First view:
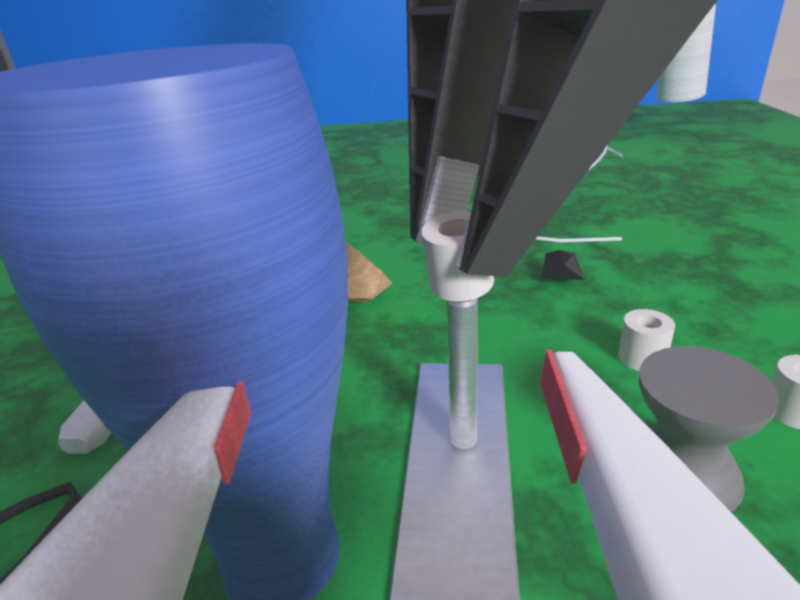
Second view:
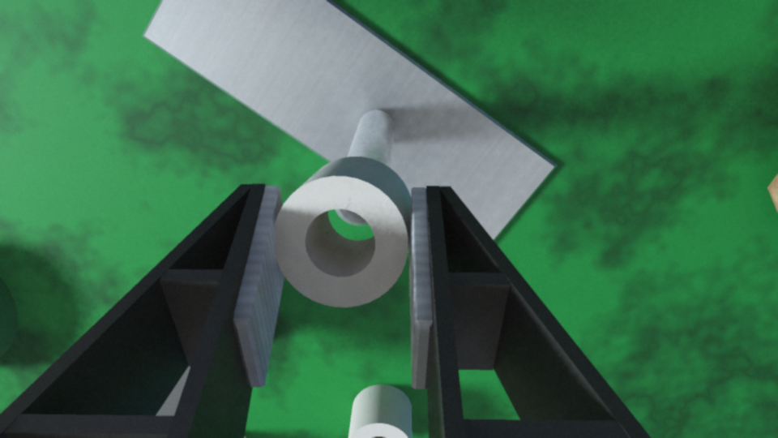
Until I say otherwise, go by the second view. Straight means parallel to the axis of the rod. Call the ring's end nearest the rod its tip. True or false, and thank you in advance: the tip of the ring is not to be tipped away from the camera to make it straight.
True
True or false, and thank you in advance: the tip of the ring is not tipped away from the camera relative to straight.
False
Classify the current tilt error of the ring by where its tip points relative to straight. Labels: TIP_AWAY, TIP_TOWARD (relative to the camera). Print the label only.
TIP_AWAY
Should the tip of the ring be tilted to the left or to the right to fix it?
The tip should be tilted to the left.
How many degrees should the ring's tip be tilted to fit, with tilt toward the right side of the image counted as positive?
-4.1°
